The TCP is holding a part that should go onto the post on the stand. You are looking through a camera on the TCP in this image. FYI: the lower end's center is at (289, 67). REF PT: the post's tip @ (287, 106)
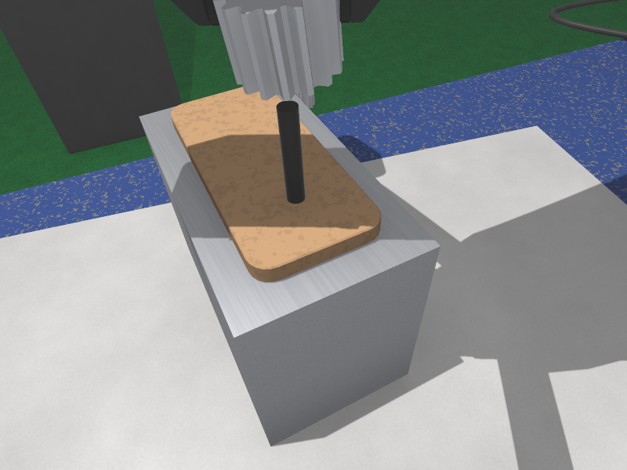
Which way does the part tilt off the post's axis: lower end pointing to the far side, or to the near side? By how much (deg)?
Far side, 5 degrees
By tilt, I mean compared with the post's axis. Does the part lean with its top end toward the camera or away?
toward
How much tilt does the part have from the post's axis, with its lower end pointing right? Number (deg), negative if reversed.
5
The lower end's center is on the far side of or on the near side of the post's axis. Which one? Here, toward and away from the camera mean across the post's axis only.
Near side
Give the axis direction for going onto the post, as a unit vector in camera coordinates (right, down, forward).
[0.04, 0.68, 0.73]
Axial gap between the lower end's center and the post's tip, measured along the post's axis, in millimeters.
11.3 mm
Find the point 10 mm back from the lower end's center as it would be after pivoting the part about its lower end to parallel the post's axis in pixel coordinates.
(285, 19)
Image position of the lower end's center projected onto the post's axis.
(283, 60)
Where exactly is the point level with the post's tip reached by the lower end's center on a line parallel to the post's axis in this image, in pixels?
(293, 114)
